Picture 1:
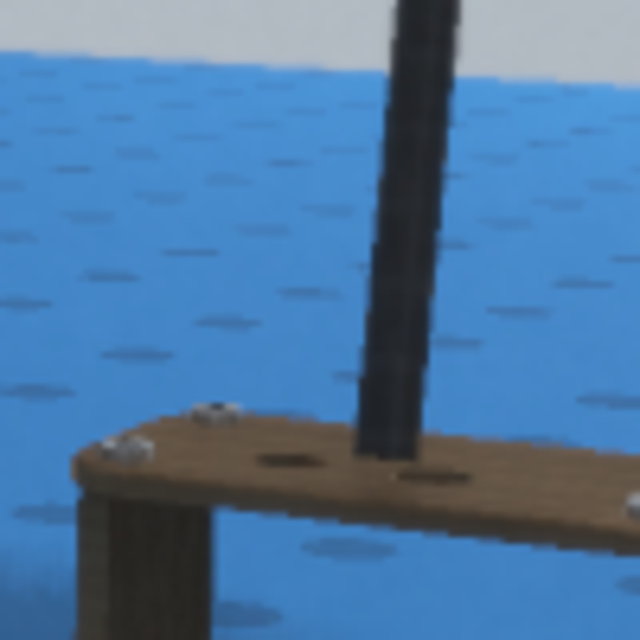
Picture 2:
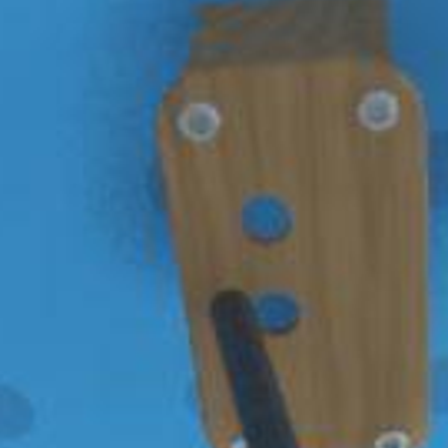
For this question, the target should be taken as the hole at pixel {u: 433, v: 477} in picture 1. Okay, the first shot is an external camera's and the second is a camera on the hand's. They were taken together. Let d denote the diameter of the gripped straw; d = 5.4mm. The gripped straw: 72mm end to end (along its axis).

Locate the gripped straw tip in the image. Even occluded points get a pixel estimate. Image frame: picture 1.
(385, 459)

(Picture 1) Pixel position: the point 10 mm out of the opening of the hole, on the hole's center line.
(438, 360)

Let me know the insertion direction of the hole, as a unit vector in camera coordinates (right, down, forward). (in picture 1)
[-0.01, 0.98, 0.17]

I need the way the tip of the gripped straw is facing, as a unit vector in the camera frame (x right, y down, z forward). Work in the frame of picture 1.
[-0.10, 0.99, -0.03]

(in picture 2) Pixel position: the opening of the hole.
(275, 314)

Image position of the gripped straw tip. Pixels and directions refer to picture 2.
(230, 308)

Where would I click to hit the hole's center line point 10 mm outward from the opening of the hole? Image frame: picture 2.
(272, 357)

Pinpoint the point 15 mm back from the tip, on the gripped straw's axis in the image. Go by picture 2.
(249, 370)

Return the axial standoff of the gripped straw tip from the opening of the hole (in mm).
2.2 mm

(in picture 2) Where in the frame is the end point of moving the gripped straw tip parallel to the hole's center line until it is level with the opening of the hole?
(231, 300)

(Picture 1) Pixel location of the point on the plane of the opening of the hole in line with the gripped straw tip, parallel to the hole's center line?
(384, 484)

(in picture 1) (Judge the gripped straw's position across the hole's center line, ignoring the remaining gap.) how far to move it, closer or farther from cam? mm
farther, 4.3 mm

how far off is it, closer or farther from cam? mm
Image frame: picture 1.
closer, 4.3 mm

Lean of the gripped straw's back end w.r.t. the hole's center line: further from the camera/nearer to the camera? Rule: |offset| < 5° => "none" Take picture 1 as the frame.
Further

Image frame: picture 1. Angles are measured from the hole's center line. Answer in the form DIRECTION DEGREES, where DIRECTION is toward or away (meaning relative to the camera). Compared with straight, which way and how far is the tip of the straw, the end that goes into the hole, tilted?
toward 12

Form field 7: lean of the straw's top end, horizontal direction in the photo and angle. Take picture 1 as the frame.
Right, 3°

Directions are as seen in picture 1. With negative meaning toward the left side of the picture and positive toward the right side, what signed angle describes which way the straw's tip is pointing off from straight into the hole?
-3°

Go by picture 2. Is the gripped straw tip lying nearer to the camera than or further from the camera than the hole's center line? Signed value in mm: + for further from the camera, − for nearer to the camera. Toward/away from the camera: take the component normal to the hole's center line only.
-1.3

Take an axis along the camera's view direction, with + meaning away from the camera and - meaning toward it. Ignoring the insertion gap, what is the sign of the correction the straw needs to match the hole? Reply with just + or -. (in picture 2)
+
